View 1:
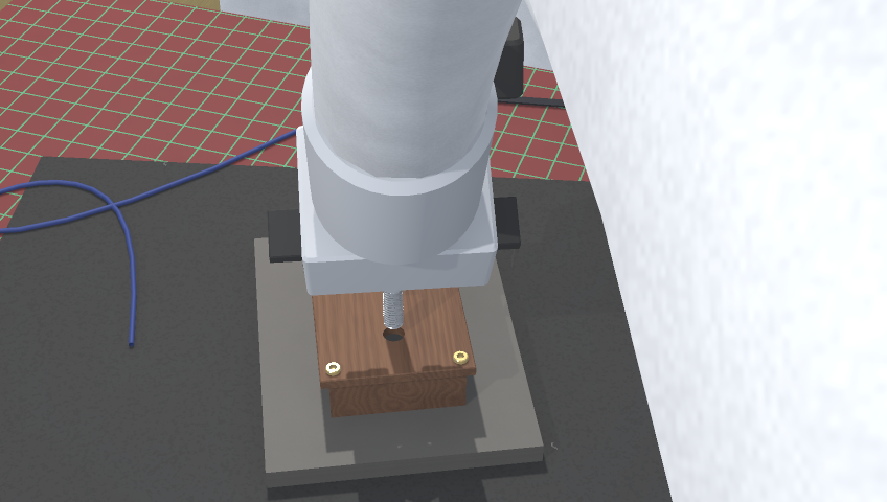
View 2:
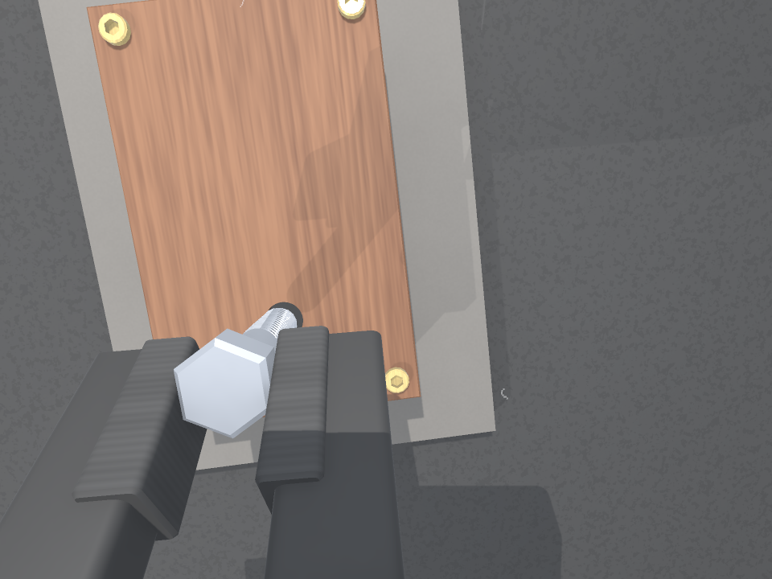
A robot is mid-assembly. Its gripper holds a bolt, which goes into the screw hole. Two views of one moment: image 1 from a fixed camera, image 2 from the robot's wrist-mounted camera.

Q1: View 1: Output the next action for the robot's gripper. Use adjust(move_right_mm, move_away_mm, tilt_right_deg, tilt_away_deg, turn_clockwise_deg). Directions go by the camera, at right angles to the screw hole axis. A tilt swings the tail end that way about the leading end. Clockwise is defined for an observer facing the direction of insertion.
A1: adjust(0.0, -0.3, 0, 0, 0)
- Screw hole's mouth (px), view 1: (393, 333)
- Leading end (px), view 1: (393, 323)
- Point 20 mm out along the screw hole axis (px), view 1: (393, 296)
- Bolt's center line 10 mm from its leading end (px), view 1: (393, 304)
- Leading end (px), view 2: (279, 324)
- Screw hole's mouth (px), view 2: (284, 320)
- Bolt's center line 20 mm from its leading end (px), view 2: (257, 350)
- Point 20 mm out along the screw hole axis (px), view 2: (265, 343)
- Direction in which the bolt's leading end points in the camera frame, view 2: [-0.03, -0.14, 0.99]
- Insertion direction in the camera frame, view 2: [-0.03, -0.14, 0.99]
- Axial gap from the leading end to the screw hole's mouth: 6 mm
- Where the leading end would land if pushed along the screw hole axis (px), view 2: (284, 319)
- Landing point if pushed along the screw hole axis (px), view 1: (393, 333)
